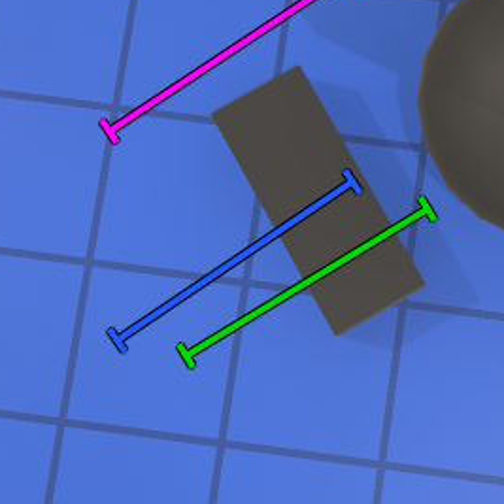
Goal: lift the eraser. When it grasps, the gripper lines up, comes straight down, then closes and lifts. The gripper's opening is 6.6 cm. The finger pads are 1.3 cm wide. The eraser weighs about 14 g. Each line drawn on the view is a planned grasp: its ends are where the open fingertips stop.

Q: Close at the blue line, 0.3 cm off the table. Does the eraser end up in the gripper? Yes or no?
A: No
